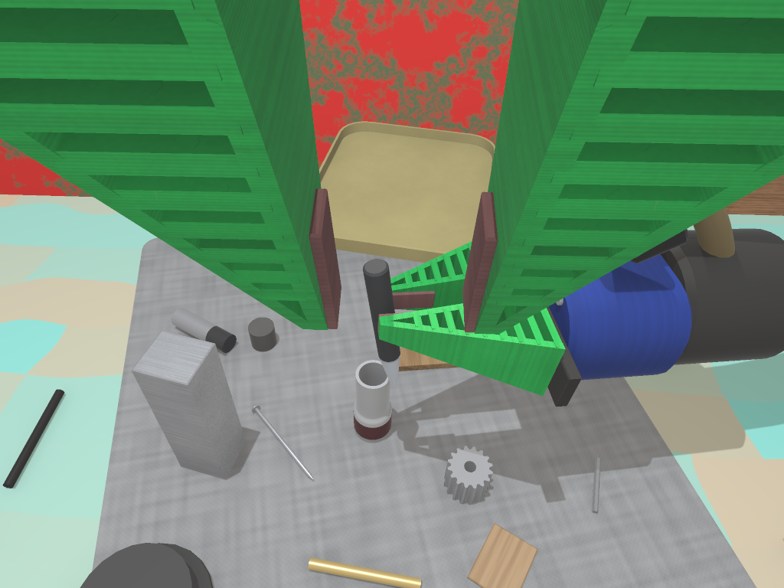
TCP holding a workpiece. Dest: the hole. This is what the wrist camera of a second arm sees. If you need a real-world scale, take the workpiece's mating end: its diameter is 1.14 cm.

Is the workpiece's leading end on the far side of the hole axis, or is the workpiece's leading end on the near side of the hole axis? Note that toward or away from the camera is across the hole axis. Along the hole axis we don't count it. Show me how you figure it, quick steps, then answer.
Tip at x=394, y=387, hole at x=373, y=374
Gap along the axis ≈ 2.7 mm
Pushed straight in, it lands at x=394, y=390
Its miss has a component of 16.0 px to the near side
Scale that way ≈ 1.46 px/mm
Offset = 16.0 / 1.46 = 11.0 mm
So: Near side
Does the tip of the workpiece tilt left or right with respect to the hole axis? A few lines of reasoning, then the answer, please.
Tip at x=394, y=387
50 mm back along its center line: x=385, y=329
If it were straight, that would be at x=398, y=328
The difference has a component of 12.8 px left
At about 2.04 px/mm, that's 12.8 / 2.04 = 6.3 mm
Its back end leans asin(6.3 / 50) = 7° that way, so its tip points right
So: Right
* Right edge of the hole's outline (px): x=387, y=374
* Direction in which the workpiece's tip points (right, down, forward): [0.09, 0.70, 0.71]
